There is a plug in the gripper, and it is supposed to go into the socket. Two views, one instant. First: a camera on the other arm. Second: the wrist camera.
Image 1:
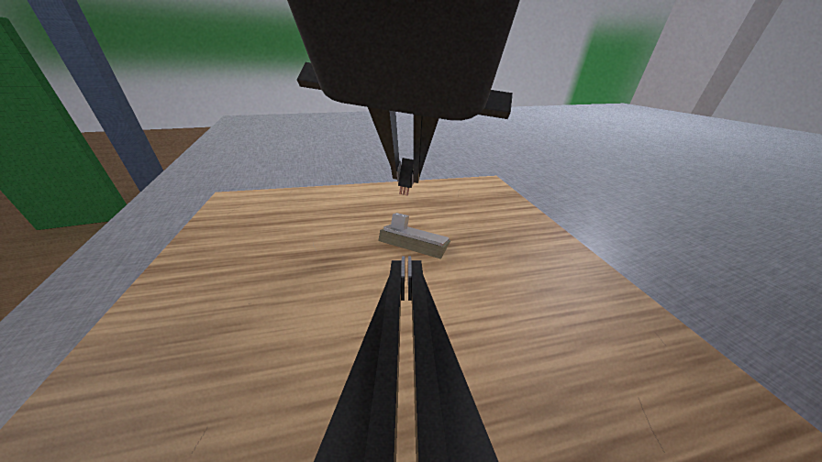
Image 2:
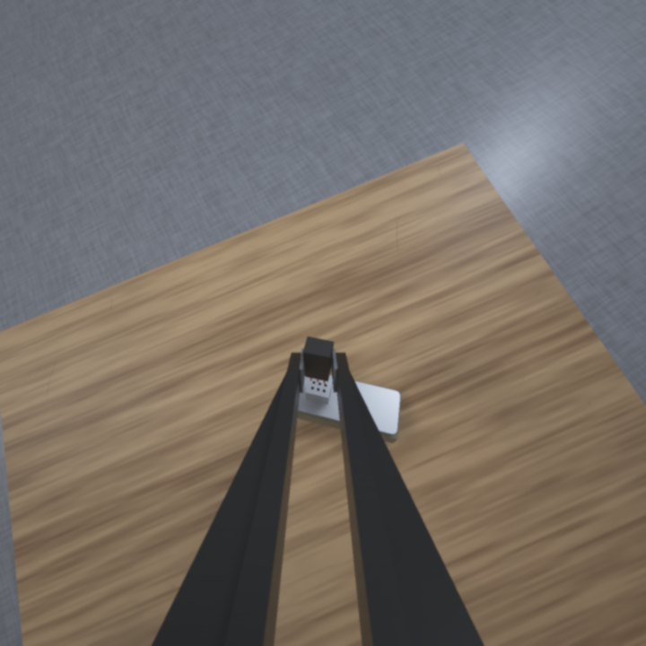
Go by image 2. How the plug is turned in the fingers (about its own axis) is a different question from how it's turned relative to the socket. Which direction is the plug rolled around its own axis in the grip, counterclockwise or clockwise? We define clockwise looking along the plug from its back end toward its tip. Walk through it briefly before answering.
Across its tip, its midline runs from (311, 376) to (325, 379)
Square in the fingers, that would run from (310, 378) to (326, 377)
So it's rolled about 13° clockwise
Answer: Clockwise
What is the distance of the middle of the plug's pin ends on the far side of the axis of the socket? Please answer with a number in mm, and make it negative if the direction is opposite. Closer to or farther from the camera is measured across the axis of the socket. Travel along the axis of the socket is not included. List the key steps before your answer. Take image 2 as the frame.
Image 2: tip at (318, 378), socket at (319, 386)
Image 1: tip at (403, 195), socket at (401, 214)
Let g be the gap along the axis, d the offset away from image 2's camera, and s the offset to the right in image 2
s ≈ -0.4 mm
In image 2 it looks 4.3 mm out along the axis: 0.34 g + 0.94 d = 4.3
In image 1 it looks 19.4 mm out along the axis: 0.98 g + 0.19 d - 0.03 s = 19.4
Solving: g = 20.3 mm, d = -2.8 mm
Answer: -2.8
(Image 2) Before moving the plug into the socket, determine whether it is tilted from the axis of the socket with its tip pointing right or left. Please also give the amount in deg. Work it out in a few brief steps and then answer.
Tip at (318, 378)
30 mm back along its center line: (318, 351)
If it were straight, that would be at (318, 351)
The difference has a component of 0.0 px left
At about 2.35 px/mm, that's 0.0 / 2.35 = 0.0 mm
Its back end leans asin(0.0 / 30) = 0° that way
Answer: 0°
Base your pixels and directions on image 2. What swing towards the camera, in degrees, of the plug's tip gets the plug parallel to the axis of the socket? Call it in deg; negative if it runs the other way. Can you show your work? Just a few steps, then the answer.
If it were straight, the plug would be seen about 22° from end-on
It's seen about 22° from end-on
Its back end leans 22 - 22 = 0°
Answer: 0
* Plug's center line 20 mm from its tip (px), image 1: (406, 174)
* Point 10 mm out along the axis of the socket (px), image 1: (402, 205)
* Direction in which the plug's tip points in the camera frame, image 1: [-0.17, 0.95, 0.25]
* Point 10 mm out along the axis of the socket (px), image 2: (319, 380)
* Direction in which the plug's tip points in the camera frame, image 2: [-0.02, 0.55, 0.84]
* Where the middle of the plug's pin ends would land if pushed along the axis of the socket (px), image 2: (318, 391)
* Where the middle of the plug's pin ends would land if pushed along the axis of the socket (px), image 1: (400, 215)
